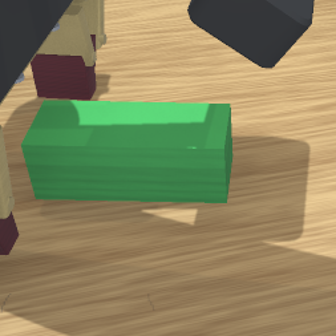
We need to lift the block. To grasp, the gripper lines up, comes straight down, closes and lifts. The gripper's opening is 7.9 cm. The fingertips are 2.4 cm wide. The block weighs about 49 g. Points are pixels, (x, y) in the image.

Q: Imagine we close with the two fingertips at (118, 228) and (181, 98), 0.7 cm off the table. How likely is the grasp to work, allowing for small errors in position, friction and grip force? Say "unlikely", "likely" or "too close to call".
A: likely
